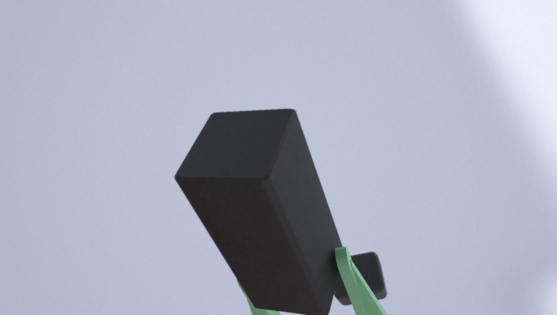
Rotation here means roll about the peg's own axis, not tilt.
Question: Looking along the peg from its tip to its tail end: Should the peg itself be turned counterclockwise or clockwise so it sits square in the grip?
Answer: counterclockwise
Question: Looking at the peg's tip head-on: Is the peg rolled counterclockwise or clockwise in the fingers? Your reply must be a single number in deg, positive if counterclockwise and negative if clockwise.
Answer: -17
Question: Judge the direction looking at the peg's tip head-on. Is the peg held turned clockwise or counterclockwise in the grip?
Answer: clockwise
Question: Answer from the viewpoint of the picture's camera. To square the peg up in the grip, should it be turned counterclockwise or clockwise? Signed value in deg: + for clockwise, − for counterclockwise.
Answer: -17
